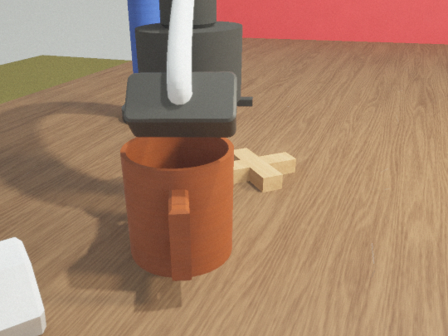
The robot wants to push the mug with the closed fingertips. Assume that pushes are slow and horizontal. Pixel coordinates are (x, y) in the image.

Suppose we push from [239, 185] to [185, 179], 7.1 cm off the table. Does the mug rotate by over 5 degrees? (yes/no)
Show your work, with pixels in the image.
In the image, it goes mostly left.
The center of mass is at [179, 211]. Projected to the push's height, it's at [177, 163].
The push's line passes below the center of mass.
Pushing left, below the center of mass, turns it clockwise.
Answer: yes
